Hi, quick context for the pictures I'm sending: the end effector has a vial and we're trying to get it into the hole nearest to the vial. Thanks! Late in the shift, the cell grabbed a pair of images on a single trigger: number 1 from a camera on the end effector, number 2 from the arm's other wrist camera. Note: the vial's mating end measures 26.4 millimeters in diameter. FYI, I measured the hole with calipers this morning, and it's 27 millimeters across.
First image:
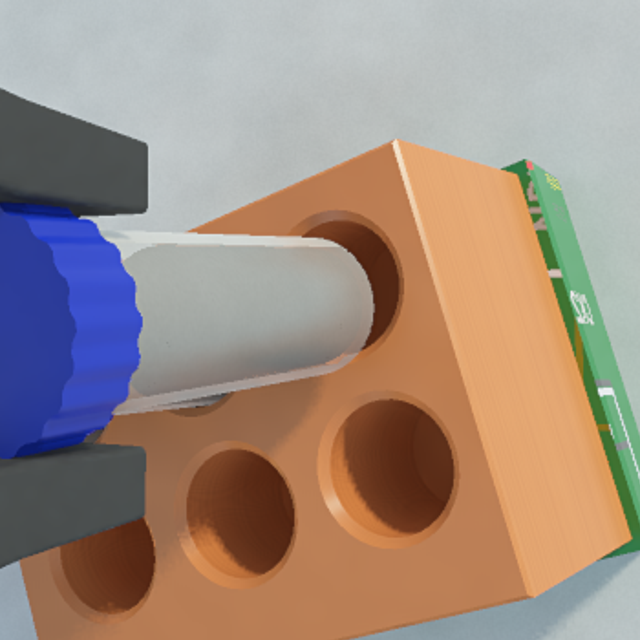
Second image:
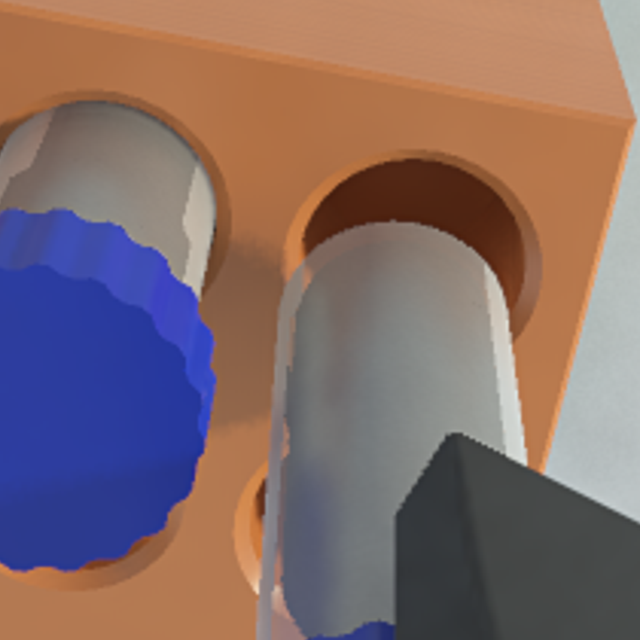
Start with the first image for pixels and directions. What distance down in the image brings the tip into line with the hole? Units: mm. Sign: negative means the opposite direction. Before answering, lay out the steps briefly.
Tip at (313, 306), hole at (334, 287)
Gap along the axis ≈ 7.1 mm
Pushed straight in, it lands at (331, 306)
Its miss has a component of 19.2 px down in the image
Scale that way ≈ 5.06 px/mm
Offset = 19.2 / 5.06 = 3.8 mm
Final answer: -3.8
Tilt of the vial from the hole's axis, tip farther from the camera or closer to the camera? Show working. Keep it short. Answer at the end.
Tip at (313, 306)
50 mm back along its center line: (164, 317)
If it were straight, that would be at (153, 303)
The difference has a component of 11.0 px closer to the camera
At about 5.17 px/mm, that's 11.0 / 5.17 = 2.1 mm
Its tail end leans asin(2.1 / 50) = 2° that way, so its tip points farther from the camera
Final answer: farther
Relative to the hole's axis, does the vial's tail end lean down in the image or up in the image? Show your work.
Tip at (313, 306)
50 mm back along its center line: (164, 317)
If it were straight, that would be at (153, 303)
The difference has a component of 13.6 px down in the image
At about 6.42 px/mm, that's 13.6 / 6.42 = 2.1 mm
Its tail end leans asin(2.1 / 50) = 2° that way, so its tip points up in the image
Final answer: down
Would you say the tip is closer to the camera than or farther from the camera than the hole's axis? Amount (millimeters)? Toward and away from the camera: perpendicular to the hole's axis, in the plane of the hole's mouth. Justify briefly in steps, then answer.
The first image: tip at (313, 306), hole at (334, 287)
The second image: tip at (392, 321), hole at (412, 272)
Let g be the gap along the axis, d the offset away from the first image's camera, and s the offset downward in the first image
s ≈ 3.8 mm
In the first image it looks 3.7 mm out along the axis: 0.49 g + 0.87 d - 0.01 s = 3.7
In the second image it looks 5.6 mm out along the axis: 0.41 g - 0.49 d + 0.77 s = 5.6
Solving: g = 7.0 mm, d = 0.4 mm
Final answer: farther, 0.4 mm
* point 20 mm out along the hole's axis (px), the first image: (280, 285)
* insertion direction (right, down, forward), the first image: [0.47, 0.00, 0.88]
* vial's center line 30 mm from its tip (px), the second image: (396, 461)
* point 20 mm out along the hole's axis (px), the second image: (413, 346)
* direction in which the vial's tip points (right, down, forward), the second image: [-0.02, -0.52, 0.85]
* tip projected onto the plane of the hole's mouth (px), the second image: (392, 295)
